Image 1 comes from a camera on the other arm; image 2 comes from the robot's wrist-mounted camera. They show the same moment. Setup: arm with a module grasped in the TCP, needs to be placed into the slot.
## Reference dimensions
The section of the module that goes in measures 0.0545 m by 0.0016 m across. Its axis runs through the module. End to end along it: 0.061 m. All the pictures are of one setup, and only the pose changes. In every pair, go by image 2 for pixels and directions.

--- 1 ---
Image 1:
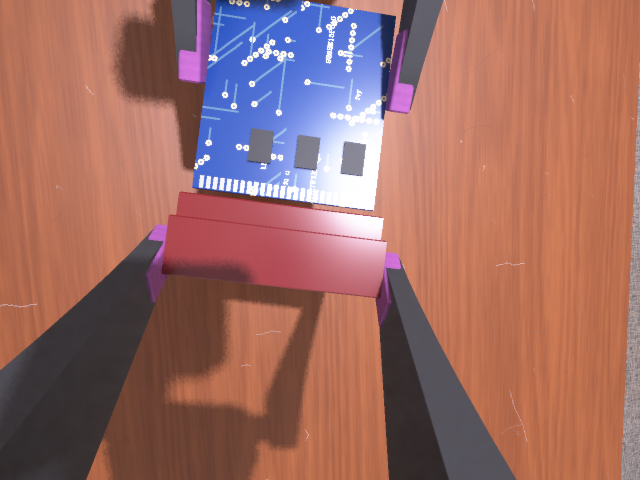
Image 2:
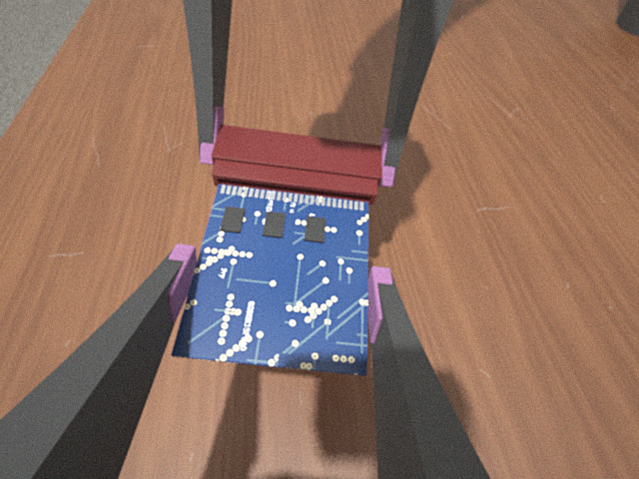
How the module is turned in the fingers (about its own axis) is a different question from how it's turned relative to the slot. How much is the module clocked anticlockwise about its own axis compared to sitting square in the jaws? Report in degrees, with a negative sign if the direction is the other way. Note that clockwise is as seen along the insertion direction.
0
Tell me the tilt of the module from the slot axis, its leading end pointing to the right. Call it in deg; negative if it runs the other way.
0
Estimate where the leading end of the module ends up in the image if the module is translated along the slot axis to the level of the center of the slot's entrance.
x=294, y=190

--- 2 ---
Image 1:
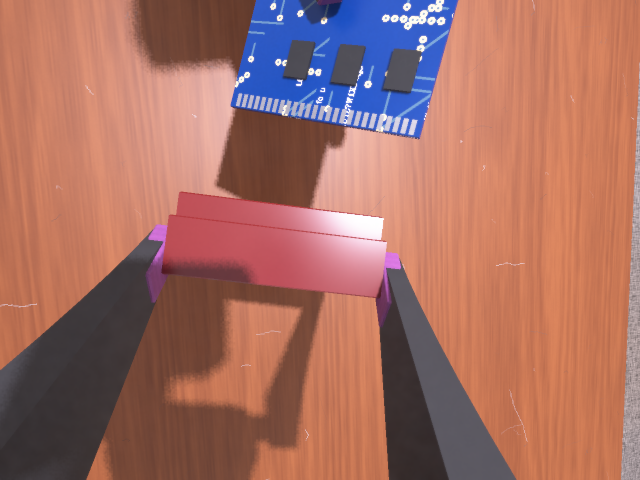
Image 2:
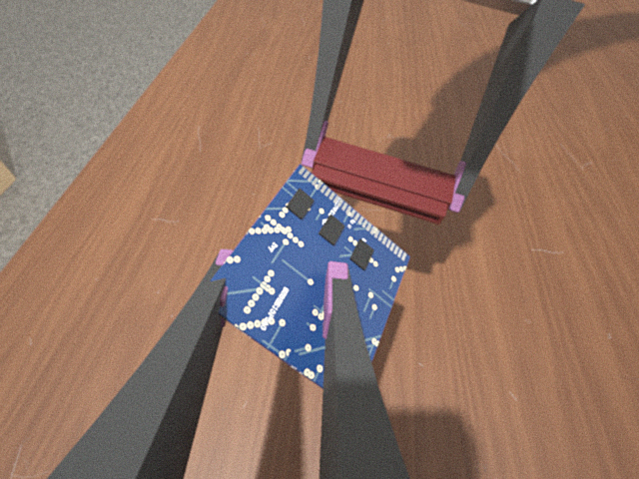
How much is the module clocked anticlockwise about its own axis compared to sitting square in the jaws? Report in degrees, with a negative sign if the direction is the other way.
-26
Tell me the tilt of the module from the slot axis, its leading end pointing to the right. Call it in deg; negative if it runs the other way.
8
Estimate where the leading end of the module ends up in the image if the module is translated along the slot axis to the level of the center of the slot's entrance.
x=369, y=172
